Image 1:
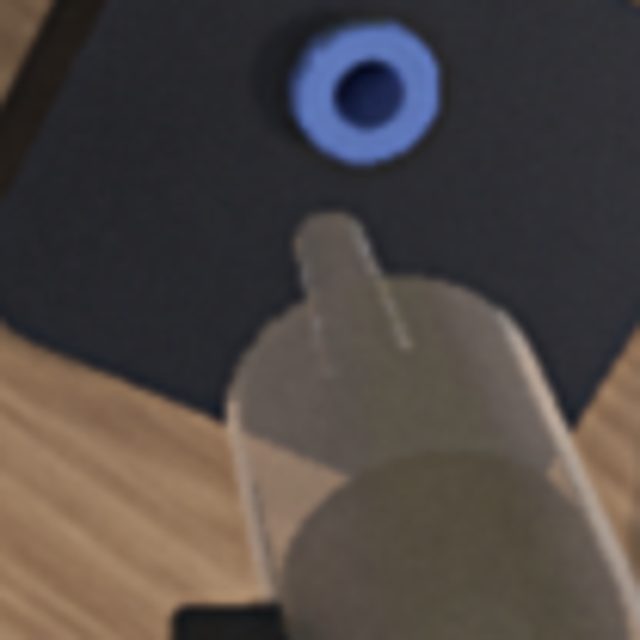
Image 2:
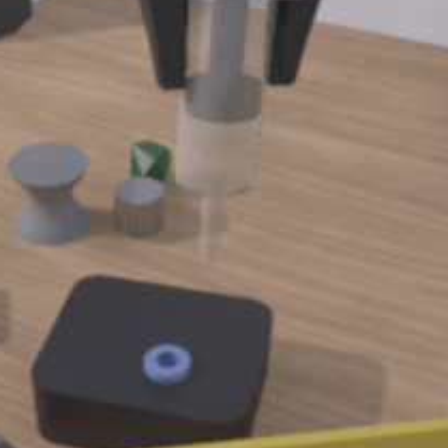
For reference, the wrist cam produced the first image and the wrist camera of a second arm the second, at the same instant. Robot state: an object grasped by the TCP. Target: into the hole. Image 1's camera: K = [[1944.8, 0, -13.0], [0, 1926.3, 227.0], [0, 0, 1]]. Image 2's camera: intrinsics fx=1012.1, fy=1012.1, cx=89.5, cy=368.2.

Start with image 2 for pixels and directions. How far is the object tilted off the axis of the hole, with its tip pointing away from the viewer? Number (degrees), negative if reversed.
-10
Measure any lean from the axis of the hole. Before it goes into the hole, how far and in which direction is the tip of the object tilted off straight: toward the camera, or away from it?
10° toward the camera
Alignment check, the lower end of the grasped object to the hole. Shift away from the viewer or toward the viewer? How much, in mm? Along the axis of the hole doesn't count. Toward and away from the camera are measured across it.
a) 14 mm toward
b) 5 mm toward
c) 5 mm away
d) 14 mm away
b
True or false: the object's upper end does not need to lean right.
true
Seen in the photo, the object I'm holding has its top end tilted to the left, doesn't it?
No
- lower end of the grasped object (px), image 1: [328, 240]
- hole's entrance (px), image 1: [369, 95]
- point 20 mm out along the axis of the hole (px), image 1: [443, 170]
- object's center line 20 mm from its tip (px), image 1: [381, 407]
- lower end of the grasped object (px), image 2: [209, 259]
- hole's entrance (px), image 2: [167, 359]
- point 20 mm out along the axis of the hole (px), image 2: [168, 297]
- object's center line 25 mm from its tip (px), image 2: [217, 157]
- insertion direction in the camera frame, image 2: [0.04, 0.72, 0.69]
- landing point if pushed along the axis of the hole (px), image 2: [205, 348]
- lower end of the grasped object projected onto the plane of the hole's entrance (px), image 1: [244, 124]
